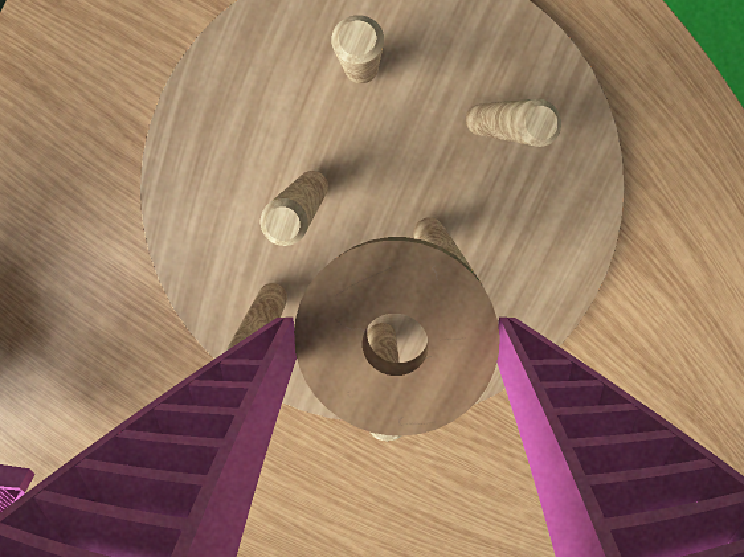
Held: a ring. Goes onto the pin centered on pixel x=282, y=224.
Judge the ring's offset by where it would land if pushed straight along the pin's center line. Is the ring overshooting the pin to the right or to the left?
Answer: right
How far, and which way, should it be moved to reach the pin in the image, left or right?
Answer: 28.6 mm left
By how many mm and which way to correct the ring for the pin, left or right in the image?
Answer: 28.6 mm left
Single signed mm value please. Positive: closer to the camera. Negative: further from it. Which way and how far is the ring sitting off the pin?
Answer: -15.5
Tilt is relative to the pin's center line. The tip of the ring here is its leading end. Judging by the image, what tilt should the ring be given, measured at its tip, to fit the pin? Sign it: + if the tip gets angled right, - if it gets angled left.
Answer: -9°
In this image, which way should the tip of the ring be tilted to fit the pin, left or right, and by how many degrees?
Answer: Left, 9 degrees
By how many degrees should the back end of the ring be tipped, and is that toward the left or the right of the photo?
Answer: 9°, toward the right.
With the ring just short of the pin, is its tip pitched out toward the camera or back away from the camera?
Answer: Back away from the camera
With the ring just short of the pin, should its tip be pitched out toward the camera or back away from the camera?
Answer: Out toward the camera
